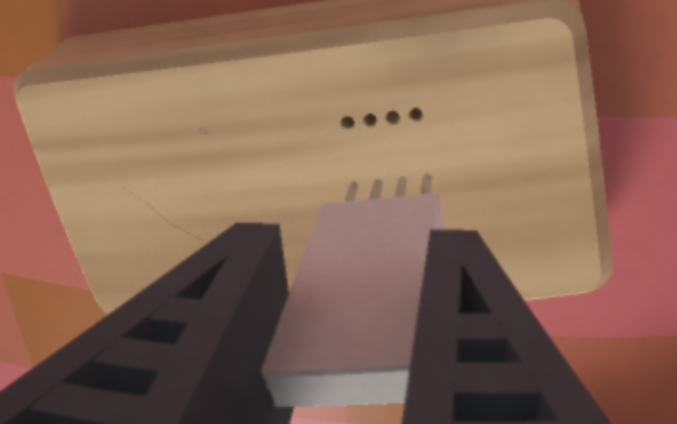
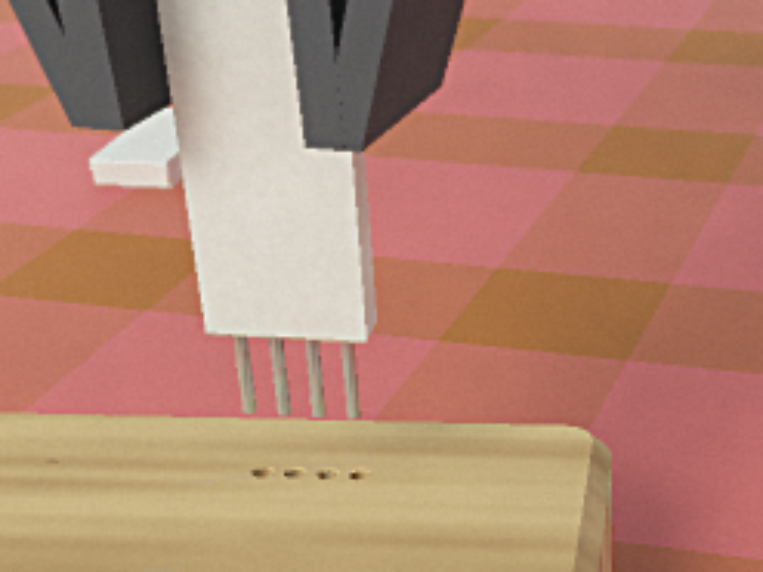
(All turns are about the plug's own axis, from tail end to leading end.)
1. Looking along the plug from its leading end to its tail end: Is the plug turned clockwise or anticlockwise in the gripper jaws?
Clockwise
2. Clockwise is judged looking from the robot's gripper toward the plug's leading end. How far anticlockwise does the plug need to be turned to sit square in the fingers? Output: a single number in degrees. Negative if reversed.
-8
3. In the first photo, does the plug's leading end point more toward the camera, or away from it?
Away
